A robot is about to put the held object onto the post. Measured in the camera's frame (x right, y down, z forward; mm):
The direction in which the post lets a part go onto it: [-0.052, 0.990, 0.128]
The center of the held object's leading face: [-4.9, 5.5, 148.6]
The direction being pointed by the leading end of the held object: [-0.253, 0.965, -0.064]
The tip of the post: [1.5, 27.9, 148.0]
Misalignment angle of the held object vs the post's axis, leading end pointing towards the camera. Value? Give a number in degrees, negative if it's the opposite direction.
11
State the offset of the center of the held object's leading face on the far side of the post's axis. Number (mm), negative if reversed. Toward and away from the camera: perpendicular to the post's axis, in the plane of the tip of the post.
3.5
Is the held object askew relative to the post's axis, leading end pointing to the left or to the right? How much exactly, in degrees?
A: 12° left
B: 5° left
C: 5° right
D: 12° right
A
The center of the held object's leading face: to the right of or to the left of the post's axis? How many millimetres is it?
7.5 mm left
